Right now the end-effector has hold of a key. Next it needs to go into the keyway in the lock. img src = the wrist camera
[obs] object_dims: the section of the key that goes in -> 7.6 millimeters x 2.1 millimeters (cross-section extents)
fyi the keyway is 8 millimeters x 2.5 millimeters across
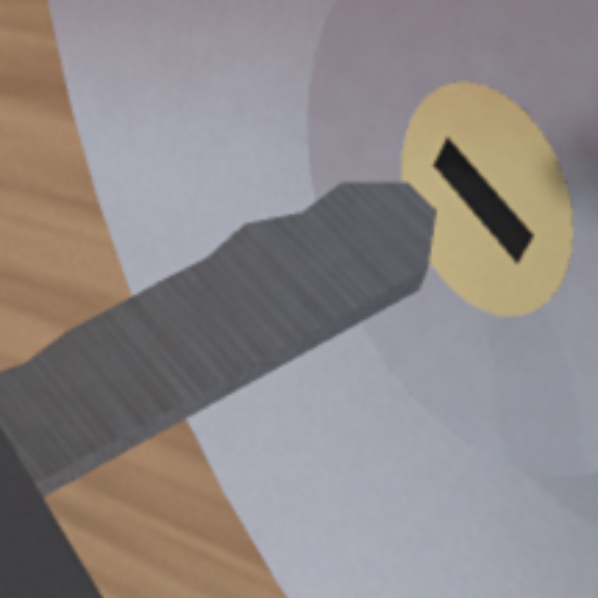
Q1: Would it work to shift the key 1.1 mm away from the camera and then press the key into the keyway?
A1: No. Tilt the key's rear end 13° up in the image and 3° toward the camera, pivoting on its tip. Turn it 2° counterclockwise, as seen from its rear end. Then make that move, and push it straight in.
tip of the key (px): (417, 207)
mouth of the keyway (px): (482, 199)
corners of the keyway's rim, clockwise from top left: (448, 135), (535, 235), (518, 264), (433, 165)
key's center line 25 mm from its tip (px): (42, 410)
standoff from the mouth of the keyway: 4.9 mm
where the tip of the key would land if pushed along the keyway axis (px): (492, 189)
